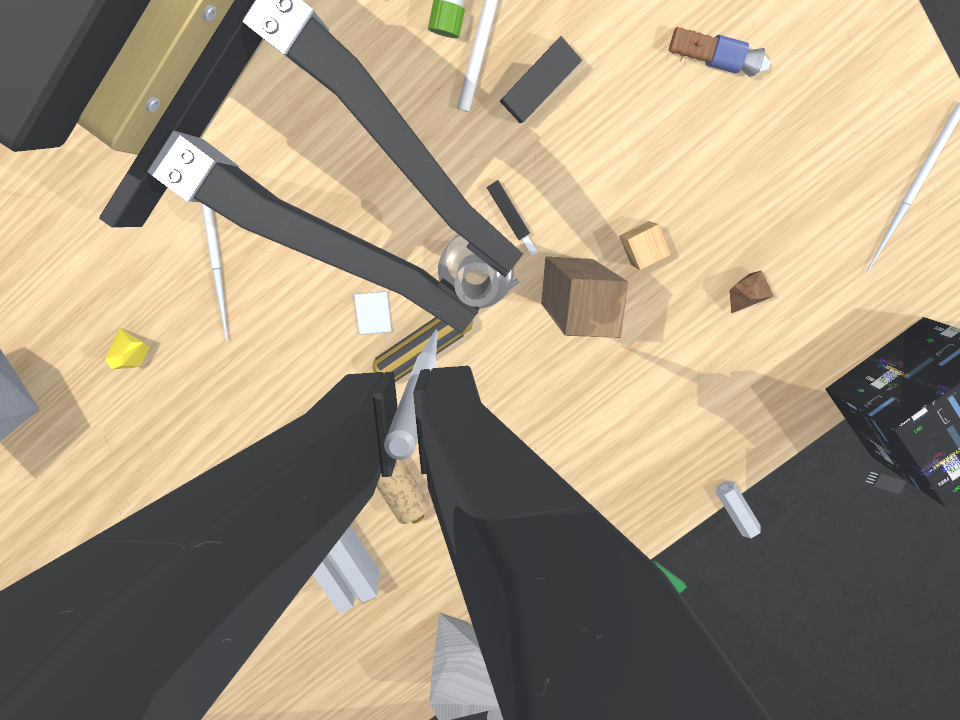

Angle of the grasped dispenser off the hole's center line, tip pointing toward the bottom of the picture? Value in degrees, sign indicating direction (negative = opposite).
0
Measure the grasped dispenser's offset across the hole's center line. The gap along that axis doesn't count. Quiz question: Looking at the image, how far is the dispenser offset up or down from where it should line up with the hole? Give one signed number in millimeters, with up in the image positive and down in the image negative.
-16.1 mm
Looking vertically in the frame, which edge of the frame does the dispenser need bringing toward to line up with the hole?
The top edge
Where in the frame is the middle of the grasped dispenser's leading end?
(436, 330)
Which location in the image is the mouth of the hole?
(476, 284)
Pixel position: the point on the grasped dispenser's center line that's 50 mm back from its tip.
(425, 363)
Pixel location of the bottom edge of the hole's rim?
(476, 299)
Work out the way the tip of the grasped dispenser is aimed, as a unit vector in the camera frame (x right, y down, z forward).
[-0.01, -0.22, 0.98]
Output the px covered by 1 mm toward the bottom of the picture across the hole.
2.9
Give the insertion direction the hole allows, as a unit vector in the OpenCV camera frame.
[-0.01, -0.22, 0.98]
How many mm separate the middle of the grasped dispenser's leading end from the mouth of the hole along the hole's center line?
Can't tell exactly when looking along the axis: probably 0 to 17 mm. A side view would settle it.
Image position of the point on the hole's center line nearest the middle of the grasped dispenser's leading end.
(476, 284)
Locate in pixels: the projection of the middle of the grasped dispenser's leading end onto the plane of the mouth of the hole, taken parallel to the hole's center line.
(436, 330)
